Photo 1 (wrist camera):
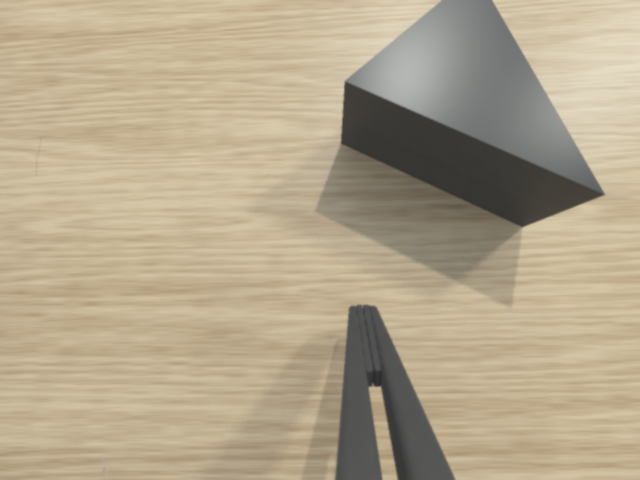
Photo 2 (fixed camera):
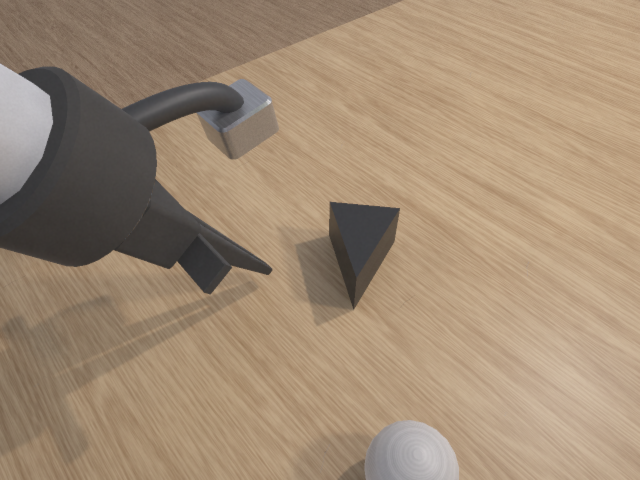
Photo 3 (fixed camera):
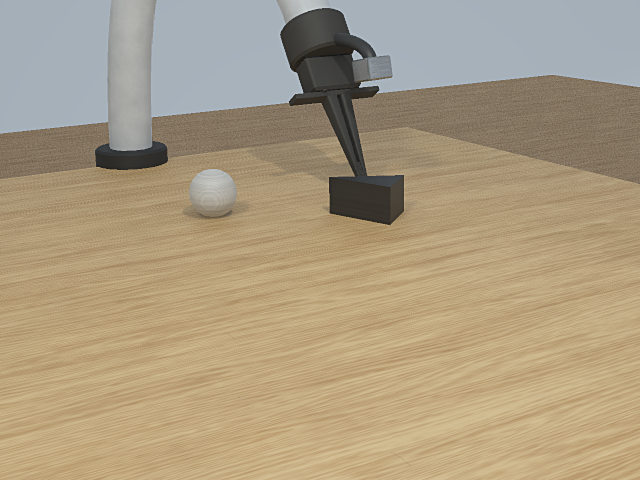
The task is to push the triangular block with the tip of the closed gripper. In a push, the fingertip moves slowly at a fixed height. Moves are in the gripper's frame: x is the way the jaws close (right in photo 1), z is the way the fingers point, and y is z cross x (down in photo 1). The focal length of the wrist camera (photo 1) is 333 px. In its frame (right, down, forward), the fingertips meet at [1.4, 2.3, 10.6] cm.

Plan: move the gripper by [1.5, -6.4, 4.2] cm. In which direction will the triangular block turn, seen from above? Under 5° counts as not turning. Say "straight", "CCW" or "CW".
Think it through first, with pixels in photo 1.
The push goes from [362, 311] to [396, 95].
In photo 1, it goes mostly up.
The center of mass is at [448, 114]. Projected to the push's height, it's at [442, 123].
The push's line passes left of the center of mass.
Pushing up, left of the center of mass, turns it clockwise.
Answer: CW
